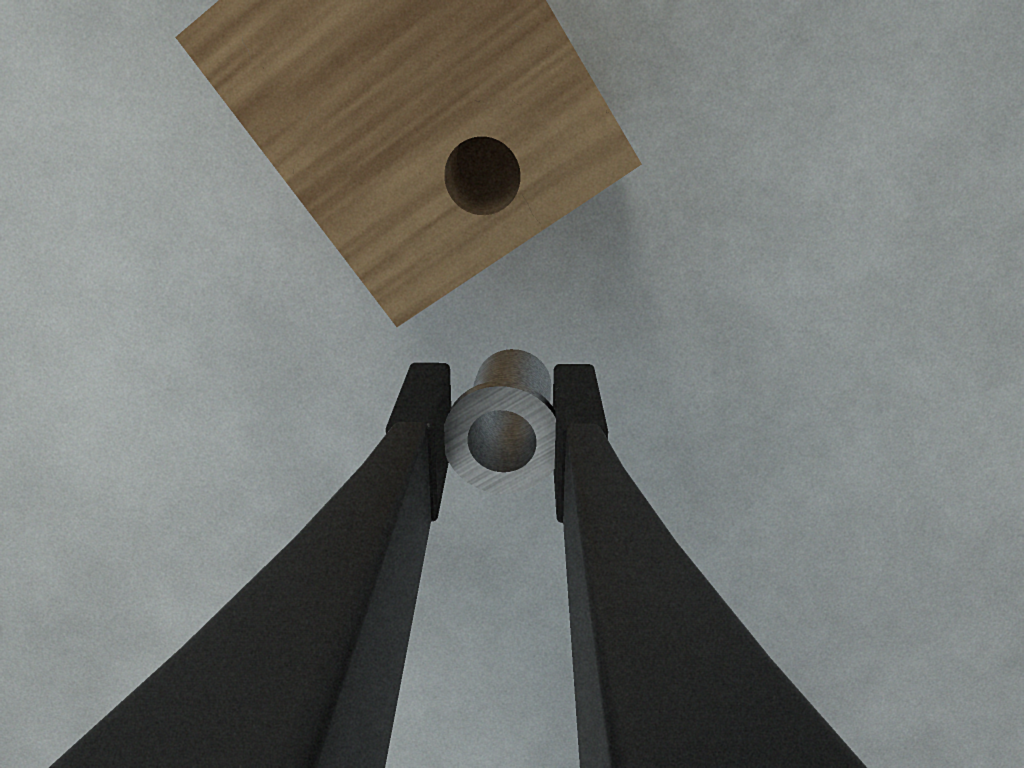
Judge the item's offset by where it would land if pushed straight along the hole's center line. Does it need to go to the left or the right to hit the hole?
left
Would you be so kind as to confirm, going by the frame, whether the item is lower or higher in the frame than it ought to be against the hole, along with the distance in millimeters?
Lower, 30 mm
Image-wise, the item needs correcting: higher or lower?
Higher
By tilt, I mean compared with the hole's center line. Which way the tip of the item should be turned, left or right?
It should be turned to the left.
